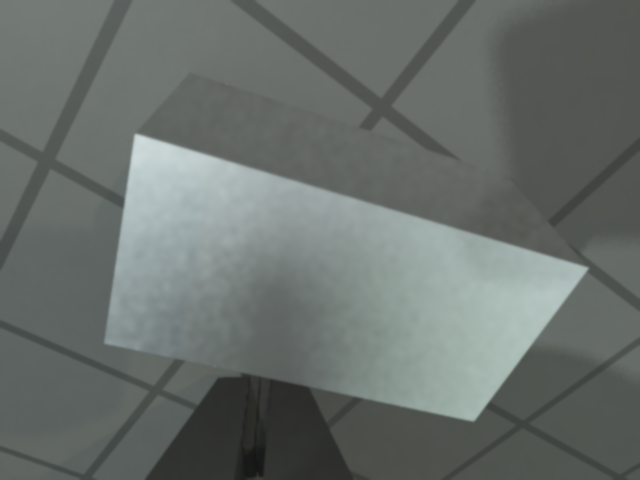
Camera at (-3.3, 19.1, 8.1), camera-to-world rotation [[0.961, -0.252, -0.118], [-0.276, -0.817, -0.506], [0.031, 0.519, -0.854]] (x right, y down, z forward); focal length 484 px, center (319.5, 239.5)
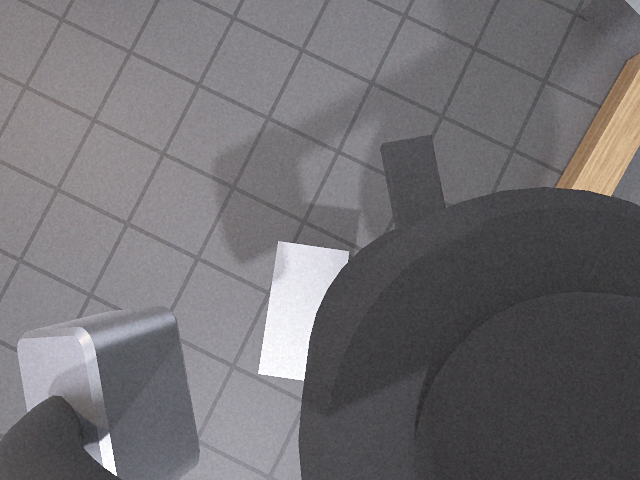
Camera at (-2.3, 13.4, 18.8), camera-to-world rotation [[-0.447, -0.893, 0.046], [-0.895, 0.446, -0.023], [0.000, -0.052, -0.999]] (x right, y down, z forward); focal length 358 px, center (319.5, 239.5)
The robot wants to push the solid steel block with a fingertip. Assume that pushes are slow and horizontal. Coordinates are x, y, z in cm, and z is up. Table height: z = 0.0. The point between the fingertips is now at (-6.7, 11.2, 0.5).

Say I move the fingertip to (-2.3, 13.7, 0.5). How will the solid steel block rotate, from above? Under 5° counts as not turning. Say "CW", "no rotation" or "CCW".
CCW
